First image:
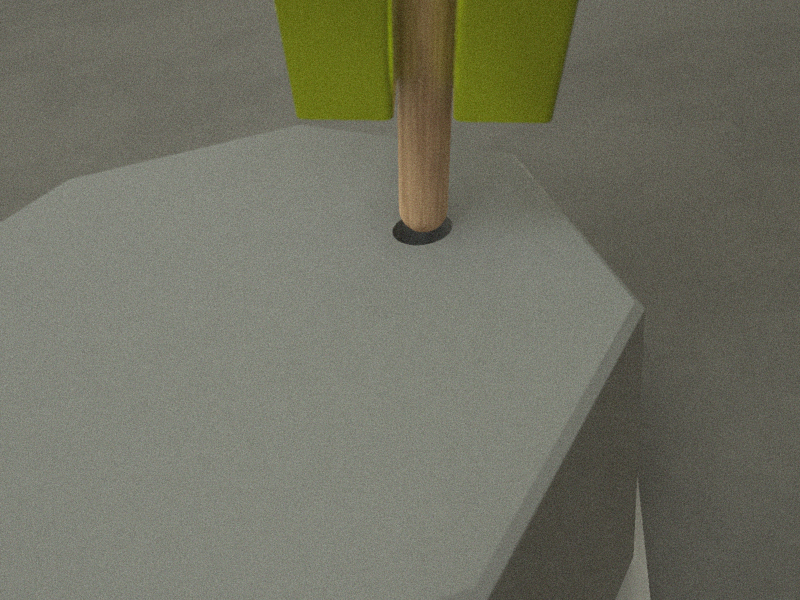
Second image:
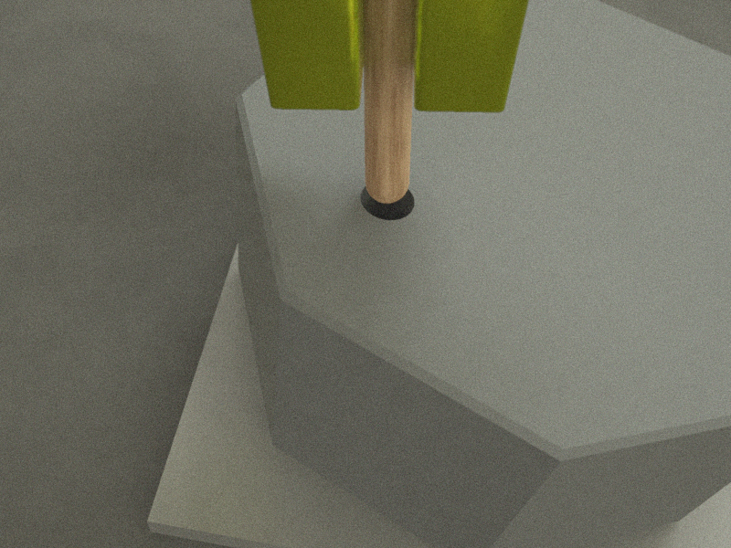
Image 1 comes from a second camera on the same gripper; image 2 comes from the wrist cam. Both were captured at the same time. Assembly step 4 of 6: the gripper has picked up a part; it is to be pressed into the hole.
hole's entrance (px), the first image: [422, 228]
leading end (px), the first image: [423, 226]
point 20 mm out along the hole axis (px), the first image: [392, 26]
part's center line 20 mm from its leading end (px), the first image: [425, 34]
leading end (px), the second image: [386, 198]
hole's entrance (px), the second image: [387, 199]
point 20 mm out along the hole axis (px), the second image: [420, 44]
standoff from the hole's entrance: 0.0 cm
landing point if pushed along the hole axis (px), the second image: [386, 199]
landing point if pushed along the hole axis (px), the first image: [423, 228]
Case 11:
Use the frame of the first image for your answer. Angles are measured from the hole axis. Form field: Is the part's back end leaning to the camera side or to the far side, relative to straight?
The back end leans 8.4° to the camera side.
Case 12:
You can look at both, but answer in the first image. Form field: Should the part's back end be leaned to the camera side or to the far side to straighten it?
The back end should be leaned 8.4° to the far side.
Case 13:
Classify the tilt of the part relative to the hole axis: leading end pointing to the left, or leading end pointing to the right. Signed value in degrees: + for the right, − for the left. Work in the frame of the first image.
-7.0
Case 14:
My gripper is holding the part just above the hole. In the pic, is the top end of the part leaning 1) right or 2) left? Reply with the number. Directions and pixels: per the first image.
1
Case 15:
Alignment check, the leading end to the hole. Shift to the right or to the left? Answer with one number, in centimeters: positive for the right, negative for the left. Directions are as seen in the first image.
0.0
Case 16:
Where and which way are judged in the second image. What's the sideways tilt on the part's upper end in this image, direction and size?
Left, 8.8°
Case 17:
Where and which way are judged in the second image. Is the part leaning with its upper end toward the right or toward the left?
Its upper end is leaning toward the left.
